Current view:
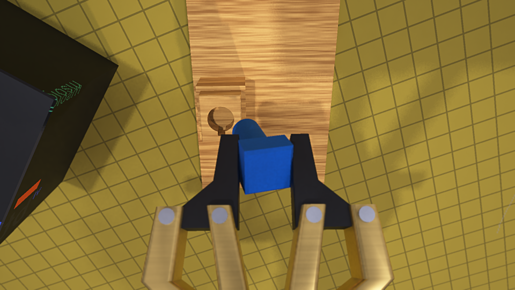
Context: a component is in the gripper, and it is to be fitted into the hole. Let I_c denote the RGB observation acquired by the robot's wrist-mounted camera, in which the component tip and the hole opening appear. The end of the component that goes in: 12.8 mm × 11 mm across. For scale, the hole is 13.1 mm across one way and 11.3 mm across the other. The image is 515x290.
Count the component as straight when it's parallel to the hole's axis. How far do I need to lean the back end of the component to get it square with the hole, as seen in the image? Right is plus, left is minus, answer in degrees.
-13.4°
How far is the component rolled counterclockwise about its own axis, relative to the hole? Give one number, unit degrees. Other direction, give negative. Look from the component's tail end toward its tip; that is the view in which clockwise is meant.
0.0
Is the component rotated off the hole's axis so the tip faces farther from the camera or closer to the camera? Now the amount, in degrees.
1.0° closer
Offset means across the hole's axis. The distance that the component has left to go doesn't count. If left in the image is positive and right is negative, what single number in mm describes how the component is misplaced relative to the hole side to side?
-11 mm
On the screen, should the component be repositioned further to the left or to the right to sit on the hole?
It should be repositioned further to the left.
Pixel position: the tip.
(245, 131)
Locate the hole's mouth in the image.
(220, 119)
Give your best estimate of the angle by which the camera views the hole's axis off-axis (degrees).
20.0
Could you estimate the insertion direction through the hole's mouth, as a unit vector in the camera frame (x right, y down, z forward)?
[-0.04, -0.41, 0.91]
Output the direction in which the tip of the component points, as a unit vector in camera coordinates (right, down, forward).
[-0.27, -0.43, 0.86]
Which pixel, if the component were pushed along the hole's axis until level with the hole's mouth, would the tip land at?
(245, 120)
